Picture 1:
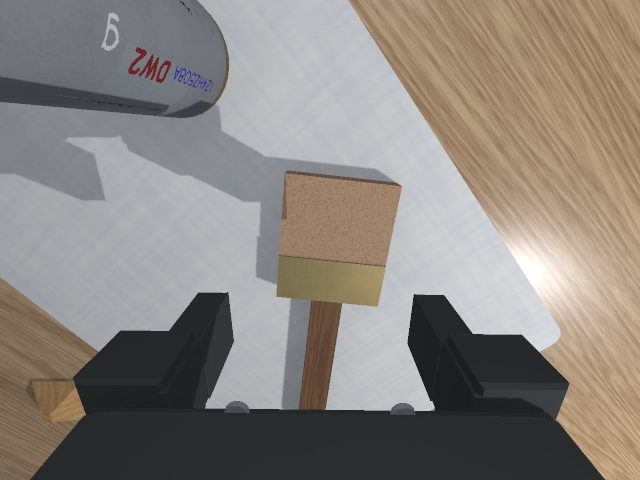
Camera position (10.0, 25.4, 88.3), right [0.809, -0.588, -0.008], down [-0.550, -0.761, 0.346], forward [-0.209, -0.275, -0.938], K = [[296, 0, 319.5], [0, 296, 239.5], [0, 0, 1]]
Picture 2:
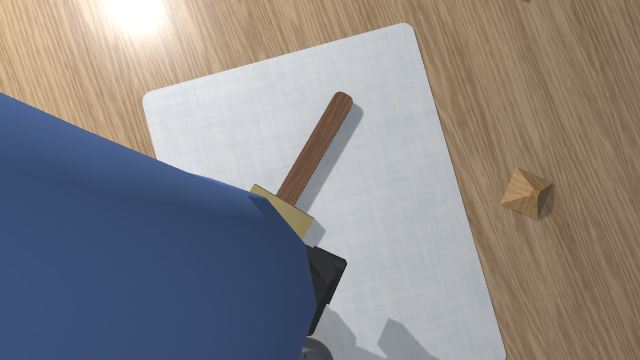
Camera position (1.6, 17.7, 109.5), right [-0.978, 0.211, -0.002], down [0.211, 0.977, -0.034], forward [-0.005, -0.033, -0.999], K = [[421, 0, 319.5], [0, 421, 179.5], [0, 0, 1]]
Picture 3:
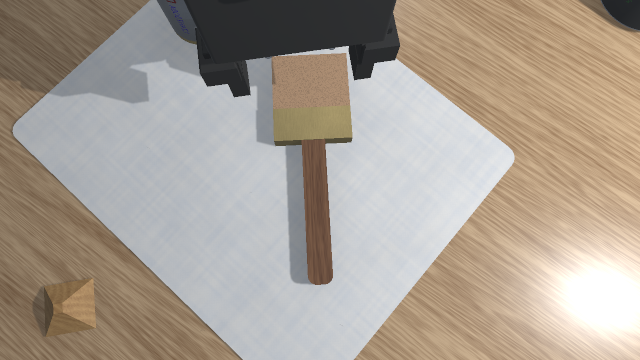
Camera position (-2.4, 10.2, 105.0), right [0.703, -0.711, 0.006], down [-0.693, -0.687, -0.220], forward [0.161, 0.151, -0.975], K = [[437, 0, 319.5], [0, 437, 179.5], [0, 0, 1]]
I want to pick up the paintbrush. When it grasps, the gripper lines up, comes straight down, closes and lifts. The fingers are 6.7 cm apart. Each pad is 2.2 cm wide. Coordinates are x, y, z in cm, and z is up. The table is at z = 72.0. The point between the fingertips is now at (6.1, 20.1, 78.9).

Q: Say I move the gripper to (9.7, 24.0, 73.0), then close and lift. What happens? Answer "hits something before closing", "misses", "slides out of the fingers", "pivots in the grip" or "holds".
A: slides out of the fingers

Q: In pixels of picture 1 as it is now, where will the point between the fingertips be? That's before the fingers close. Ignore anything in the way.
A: (335, 159)
